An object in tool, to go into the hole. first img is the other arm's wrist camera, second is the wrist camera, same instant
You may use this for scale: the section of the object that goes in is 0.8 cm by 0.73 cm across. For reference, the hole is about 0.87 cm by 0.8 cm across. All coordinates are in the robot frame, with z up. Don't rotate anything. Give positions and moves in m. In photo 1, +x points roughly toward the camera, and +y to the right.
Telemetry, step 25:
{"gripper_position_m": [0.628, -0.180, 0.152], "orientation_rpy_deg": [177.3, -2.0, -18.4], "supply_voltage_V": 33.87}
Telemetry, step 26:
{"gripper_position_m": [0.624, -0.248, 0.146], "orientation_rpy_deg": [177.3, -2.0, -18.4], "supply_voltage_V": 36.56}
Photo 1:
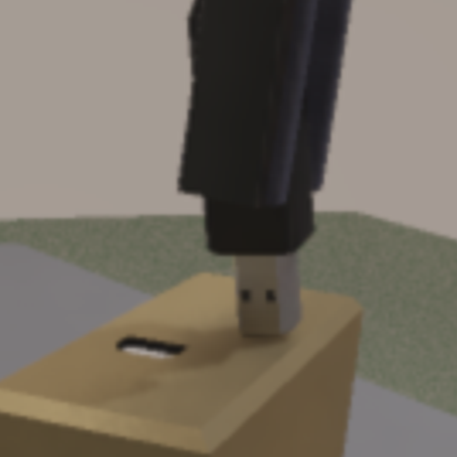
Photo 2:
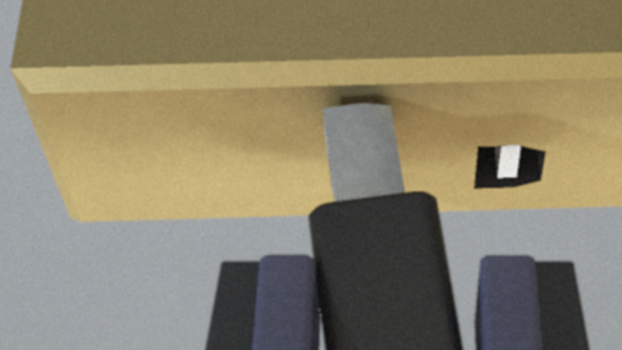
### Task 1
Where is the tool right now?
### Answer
[0.624, -0.248, 0.146]
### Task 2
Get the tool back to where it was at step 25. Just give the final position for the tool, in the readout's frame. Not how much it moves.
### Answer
[0.628, -0.180, 0.152]
